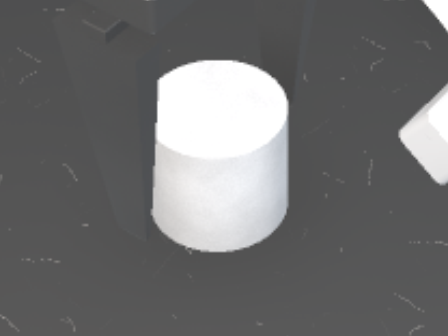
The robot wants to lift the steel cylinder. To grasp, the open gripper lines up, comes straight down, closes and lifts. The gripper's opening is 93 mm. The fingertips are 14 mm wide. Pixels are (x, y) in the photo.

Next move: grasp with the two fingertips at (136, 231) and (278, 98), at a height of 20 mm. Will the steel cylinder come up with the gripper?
Yes
